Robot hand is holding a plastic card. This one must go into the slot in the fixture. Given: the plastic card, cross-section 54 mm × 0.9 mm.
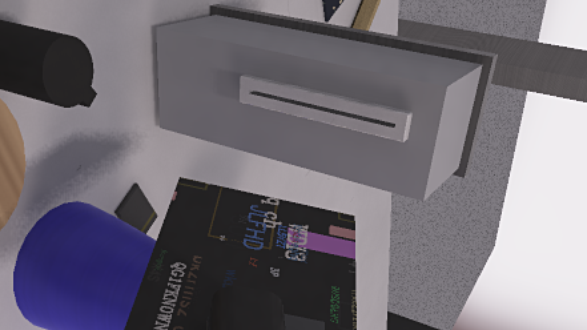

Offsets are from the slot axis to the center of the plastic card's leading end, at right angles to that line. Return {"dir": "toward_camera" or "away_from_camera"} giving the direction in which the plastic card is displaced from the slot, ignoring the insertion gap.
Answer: {"dir": "away_from_camera"}
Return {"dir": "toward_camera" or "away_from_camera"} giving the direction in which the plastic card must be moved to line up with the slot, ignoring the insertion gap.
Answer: {"dir": "toward_camera"}
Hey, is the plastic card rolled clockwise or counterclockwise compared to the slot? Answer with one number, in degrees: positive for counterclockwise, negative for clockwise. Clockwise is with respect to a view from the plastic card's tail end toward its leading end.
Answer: -10
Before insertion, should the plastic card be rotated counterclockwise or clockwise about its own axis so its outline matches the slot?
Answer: counterclockwise
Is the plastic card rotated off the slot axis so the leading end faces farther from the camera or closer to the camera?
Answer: farther
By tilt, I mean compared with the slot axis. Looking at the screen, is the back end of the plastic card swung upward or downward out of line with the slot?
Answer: downward
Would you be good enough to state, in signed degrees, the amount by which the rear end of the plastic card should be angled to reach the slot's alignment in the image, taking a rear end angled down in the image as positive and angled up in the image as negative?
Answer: -23°
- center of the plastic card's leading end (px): (268, 197)
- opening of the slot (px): (318, 107)
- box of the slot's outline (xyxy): [250, 89, 392, 127]
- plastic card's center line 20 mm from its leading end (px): (261, 235)
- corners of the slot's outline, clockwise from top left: (250, 89), (392, 123), (391, 127), (250, 93)
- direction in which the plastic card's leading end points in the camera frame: [0.08, -0.68, 0.73]
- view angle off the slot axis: 30 degrees
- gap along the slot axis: 36 mm
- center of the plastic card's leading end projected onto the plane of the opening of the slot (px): (322, 163)
